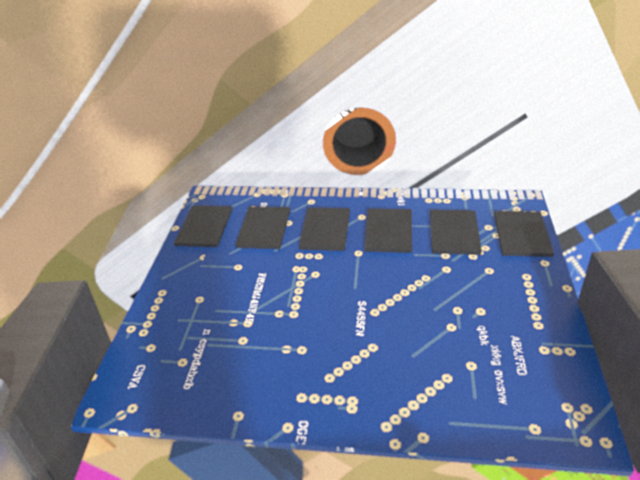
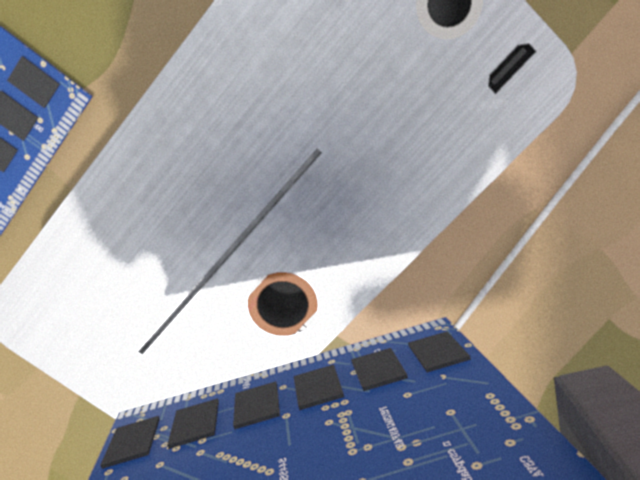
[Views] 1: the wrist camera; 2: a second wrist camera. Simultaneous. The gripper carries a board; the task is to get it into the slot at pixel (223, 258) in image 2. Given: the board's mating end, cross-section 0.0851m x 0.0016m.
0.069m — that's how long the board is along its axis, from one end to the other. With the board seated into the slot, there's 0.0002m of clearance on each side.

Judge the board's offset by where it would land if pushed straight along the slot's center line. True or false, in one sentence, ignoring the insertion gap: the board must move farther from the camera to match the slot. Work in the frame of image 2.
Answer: False, it must not move farther from the camera.
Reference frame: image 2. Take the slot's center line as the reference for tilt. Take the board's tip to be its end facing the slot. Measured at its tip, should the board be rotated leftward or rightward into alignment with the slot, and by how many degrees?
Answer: Rightward, 4.6°
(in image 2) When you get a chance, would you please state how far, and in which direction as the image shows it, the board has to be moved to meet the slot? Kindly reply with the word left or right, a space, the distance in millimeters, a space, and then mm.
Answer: left 23.3 mm
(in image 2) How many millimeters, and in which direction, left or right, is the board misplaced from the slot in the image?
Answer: 23.3 mm, right
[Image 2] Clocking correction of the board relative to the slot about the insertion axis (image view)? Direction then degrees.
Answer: CCW 34.4 deg
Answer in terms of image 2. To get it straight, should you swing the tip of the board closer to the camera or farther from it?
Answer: closer
